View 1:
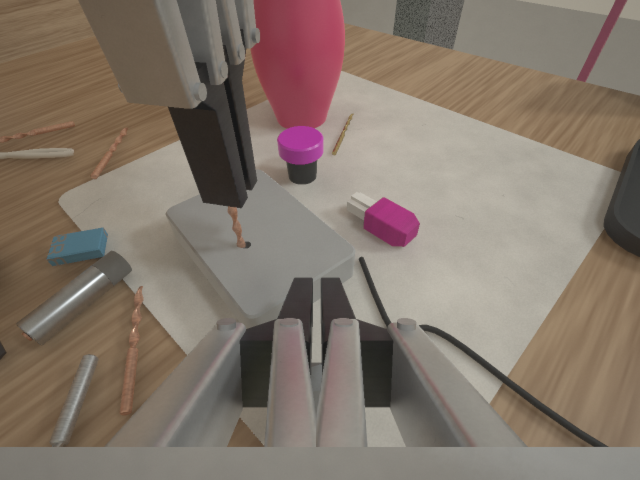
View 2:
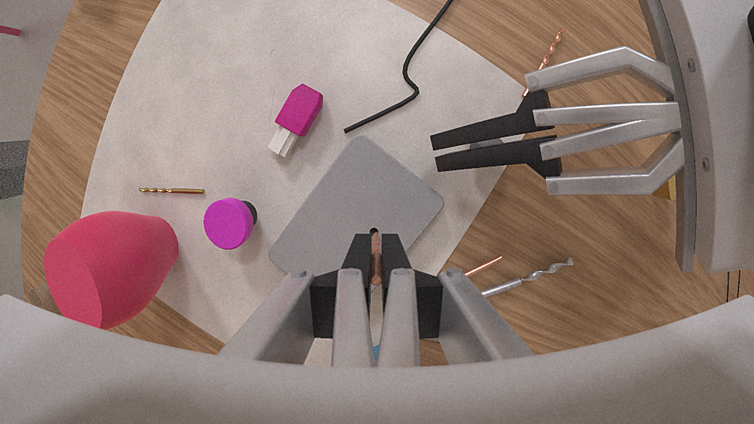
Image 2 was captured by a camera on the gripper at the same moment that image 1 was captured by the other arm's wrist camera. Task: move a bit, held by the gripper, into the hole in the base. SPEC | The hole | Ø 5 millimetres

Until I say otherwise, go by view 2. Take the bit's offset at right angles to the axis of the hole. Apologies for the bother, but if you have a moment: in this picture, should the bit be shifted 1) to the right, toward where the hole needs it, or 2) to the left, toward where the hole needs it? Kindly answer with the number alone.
2
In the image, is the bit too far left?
No
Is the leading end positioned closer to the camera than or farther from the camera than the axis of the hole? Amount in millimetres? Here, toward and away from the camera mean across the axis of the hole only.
farther, 1.8 mm
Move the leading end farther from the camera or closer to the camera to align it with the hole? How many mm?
closer, 1.8 mm
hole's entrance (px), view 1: (246, 244)
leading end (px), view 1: (241, 246)
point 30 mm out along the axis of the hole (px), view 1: (234, 197)
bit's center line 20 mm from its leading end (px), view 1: (233, 216)
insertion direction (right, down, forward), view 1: [0.02, 0.67, 0.74]
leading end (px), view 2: (376, 235)
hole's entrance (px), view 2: (373, 232)
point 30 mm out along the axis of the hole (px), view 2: (373, 248)
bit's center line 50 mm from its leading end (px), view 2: (376, 268)
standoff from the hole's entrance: 0.1 mm
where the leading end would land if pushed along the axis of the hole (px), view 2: (376, 235)
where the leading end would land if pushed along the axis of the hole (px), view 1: (241, 246)
